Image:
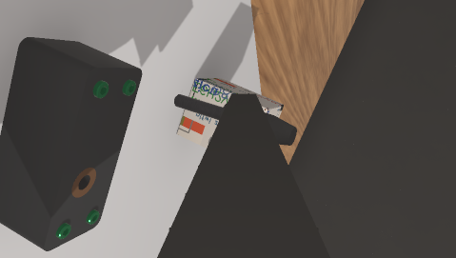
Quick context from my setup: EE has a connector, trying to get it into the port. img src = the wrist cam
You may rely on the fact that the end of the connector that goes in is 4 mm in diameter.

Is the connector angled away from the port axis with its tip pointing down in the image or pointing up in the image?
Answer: Down
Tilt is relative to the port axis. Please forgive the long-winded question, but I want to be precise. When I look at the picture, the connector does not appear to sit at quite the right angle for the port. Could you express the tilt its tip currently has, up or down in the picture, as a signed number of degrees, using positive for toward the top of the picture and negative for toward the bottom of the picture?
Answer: -4°
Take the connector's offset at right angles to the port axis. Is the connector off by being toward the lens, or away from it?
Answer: Away from the lens, 13 mm.
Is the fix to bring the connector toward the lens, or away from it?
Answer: Toward the lens, 13 mm.
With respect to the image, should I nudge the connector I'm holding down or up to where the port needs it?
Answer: down
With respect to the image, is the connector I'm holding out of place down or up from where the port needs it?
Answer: up
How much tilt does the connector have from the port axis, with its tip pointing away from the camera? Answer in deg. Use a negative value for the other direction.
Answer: 10
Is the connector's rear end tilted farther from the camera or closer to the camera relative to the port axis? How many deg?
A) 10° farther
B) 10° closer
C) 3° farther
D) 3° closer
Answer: B
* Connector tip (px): (176, 99)
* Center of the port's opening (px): (84, 182)
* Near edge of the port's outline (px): (79, 181)
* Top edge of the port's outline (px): (88, 175)
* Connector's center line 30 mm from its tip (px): (263, 127)
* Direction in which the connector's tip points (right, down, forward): [-0.87, -0.29, 0.41]
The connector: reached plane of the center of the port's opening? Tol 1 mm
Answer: No
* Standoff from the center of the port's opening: 7 mm
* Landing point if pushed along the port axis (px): (157, 91)
